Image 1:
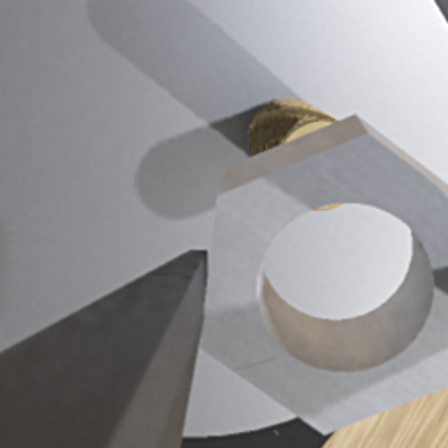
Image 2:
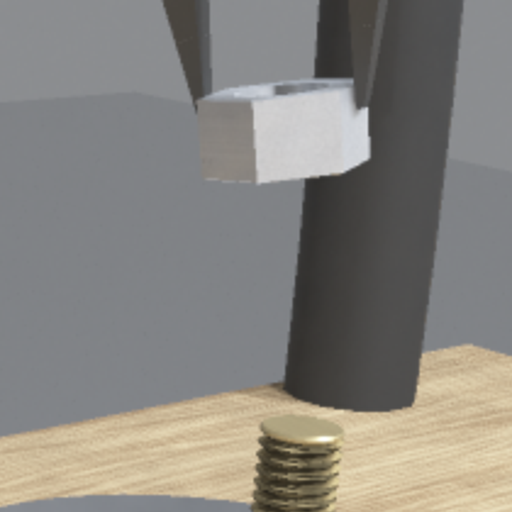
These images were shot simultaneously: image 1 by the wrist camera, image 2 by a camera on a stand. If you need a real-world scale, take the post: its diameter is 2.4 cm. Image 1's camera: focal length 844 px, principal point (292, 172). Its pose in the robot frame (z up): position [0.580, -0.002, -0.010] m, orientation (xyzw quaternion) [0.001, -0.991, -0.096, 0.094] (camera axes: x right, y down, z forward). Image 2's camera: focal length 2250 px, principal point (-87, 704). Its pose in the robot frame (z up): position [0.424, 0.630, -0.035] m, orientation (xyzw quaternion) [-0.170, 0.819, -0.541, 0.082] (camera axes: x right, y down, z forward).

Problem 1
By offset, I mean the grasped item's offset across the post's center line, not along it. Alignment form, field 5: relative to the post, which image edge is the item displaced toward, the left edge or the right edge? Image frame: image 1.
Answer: Left edge

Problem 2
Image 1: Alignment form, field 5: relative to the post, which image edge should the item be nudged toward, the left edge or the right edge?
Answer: Right edge

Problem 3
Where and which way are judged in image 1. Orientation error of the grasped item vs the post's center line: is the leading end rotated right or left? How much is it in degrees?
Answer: 10° right
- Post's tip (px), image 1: (321, 165)
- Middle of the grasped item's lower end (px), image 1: (336, 247)
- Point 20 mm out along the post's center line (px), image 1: (341, 182)
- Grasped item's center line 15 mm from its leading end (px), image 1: (342, 277)
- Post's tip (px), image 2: (303, 426)
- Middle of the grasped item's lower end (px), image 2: (285, 169)
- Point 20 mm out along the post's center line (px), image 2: (311, 354)
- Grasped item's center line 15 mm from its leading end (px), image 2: (282, 111)
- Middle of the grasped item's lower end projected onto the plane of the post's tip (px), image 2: (256, 419)
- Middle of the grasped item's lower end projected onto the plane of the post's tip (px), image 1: (269, 169)

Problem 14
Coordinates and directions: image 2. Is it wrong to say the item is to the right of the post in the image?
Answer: Yes

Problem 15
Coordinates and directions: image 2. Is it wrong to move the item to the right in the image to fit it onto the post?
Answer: No
